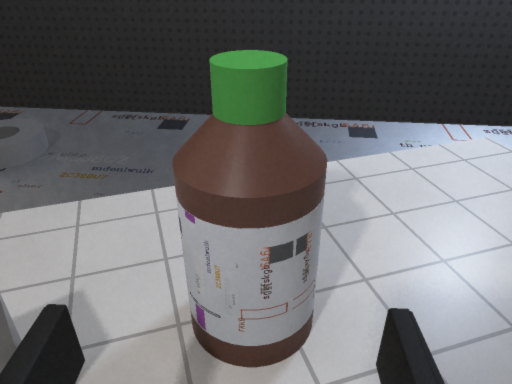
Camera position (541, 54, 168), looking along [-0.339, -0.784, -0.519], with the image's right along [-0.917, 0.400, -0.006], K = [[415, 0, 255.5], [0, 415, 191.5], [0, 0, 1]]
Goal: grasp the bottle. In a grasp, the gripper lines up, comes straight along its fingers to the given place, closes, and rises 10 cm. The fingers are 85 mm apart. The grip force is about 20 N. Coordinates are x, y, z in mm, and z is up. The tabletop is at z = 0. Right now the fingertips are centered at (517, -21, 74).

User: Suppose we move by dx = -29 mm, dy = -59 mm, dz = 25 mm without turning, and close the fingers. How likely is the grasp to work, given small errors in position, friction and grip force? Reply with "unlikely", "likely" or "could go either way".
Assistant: likely

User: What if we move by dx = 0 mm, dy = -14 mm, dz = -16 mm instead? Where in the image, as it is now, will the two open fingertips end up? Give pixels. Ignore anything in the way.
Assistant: (85, 335) and (346, 338)

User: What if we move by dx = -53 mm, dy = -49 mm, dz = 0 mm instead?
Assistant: (203, 204) and (408, 205)
